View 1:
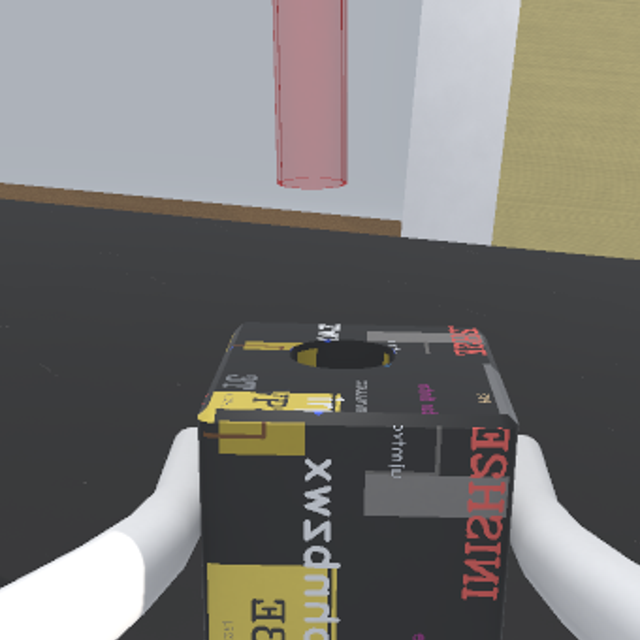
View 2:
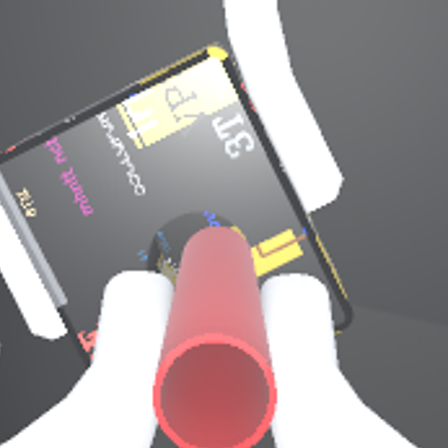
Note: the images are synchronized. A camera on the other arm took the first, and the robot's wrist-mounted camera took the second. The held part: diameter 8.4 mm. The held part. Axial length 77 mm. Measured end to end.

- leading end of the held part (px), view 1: (312, 183)
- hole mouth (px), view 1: (342, 353)
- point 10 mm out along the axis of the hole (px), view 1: (343, 276)
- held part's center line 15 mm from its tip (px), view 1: (310, 49)
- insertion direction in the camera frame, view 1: [-0.02, 0.94, 0.35]
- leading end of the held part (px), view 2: (217, 262)
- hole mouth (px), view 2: (199, 265)
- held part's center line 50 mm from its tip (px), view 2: (216, 330)
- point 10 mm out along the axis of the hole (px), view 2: (198, 277)
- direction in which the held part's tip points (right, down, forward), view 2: [-0.02, -0.15, 0.99]
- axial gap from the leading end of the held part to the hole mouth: 21.6 mm
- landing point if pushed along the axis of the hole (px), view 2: (218, 236)
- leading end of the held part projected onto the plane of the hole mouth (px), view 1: (311, 357)

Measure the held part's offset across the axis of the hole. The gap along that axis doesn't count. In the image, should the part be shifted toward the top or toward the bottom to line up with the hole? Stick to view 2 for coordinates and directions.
Toward the bottom

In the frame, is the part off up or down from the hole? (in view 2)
up

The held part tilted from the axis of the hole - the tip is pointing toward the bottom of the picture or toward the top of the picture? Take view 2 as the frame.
down

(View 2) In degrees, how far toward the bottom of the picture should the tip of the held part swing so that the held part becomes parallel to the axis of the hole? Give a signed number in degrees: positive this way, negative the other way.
-2
